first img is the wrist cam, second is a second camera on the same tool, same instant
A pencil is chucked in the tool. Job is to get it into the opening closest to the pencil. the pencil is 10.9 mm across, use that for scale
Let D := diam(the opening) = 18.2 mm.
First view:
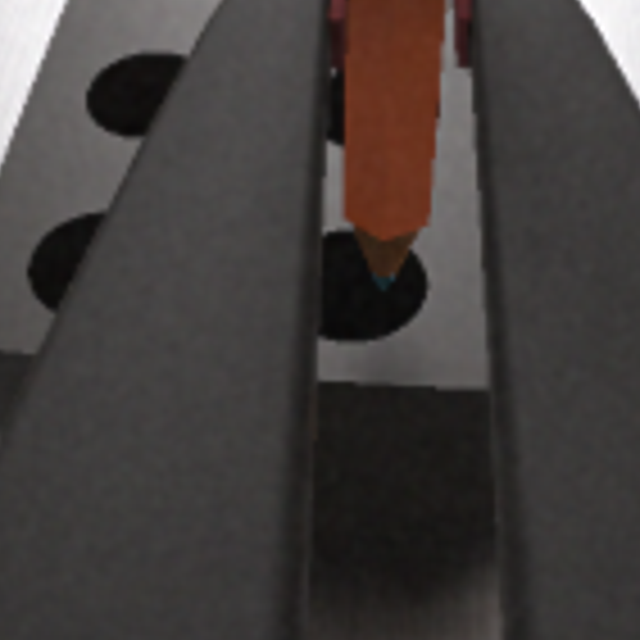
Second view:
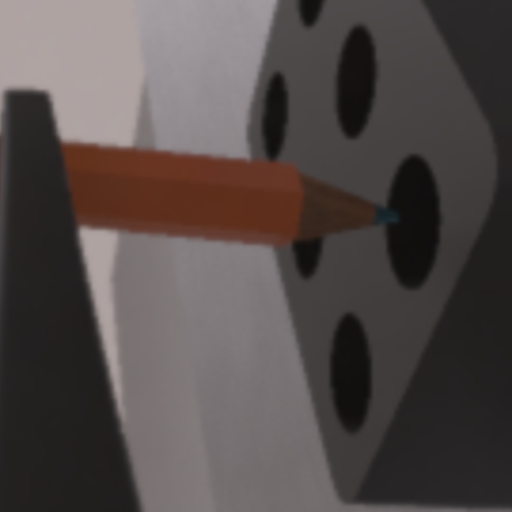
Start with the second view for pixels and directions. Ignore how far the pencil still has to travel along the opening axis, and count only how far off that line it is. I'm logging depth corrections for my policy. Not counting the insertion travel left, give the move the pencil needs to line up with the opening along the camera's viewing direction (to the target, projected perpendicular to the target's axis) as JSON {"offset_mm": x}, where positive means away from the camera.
{"offset_mm": 5}
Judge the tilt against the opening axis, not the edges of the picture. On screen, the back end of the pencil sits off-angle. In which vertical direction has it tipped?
Up
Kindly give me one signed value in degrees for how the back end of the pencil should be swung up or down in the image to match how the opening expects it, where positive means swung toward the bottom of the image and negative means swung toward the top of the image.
+3°
